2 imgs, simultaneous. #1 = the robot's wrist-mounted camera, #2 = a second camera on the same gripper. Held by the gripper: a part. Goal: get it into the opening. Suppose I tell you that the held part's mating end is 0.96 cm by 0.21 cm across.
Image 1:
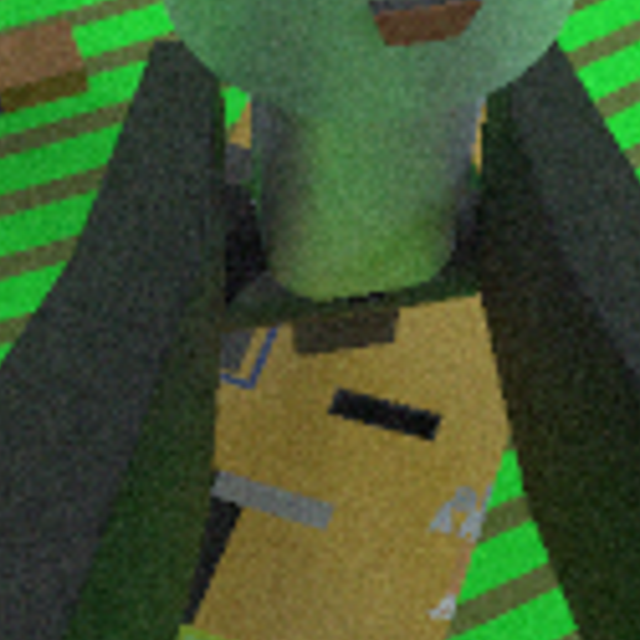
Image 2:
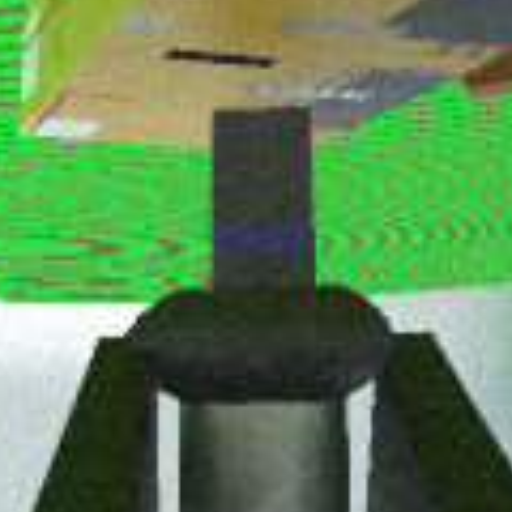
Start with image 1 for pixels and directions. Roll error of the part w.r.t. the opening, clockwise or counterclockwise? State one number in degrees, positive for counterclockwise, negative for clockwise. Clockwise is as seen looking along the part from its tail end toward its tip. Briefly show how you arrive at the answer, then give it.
Across its tip, its midline runs from (295, 348) to (389, 334)
Matched to the opening, that would run from (298, 328) to (388, 353)
So it's rolled about 27° counterclockwise
=> 27
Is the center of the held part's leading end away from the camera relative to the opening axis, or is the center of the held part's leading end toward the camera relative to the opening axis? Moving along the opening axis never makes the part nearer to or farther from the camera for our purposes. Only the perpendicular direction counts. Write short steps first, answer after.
Image 1: tip at (343, 341), opening at (385, 414)
Image 2: tip at (261, 110), opening at (221, 59)
Let g be the gap along the axis, d the offset away from image 1's camera, and s the offset to the right in image 1
s ≈ -4.9 mm
In image 1 it looks 6.9 mm out along the axis: 0.33 g + 0.94 d + 0.05 s = 6.9
In image 2 it looks 5.1 mm out along the axis: 0.96 g + 0.27 d - 0.04 s = 5.1
Solving: g = 3.3 mm, d = 6.4 mm
=> Away
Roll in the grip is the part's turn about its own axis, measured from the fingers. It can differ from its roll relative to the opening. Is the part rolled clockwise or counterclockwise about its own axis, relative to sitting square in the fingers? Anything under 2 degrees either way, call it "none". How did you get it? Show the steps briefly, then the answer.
Across its tip, its midline runs from (295, 348) to (389, 334)
Square in the fingers, that would run from (295, 342) to (390, 340)
So it's rolled about 8° counterclockwise
=> Counterclockwise
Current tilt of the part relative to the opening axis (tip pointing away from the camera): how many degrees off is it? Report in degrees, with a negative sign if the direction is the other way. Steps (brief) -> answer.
Tip at (343, 341)
50 mm back along its center line: (363, 73)
If it were straight, that would be at (363, 73)
The difference has a component of 0.0 px toward the camera
At about 11.8 px/mm, that's 0.0 / 11.8 = 0.0 mm
Its tail end leans asin(0.0 / 50) = 0° that way
=> 0
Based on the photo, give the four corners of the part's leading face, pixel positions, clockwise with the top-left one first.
(294, 339), (387, 325), (391, 343), (297, 357)
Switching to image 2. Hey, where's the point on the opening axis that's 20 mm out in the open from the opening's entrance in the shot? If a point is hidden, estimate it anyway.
(222, 272)
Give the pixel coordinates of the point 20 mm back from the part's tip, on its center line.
(264, 312)
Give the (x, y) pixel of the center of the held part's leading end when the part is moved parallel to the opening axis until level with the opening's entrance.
(260, 77)
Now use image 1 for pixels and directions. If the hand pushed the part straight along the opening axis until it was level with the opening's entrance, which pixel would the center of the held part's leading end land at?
(342, 353)
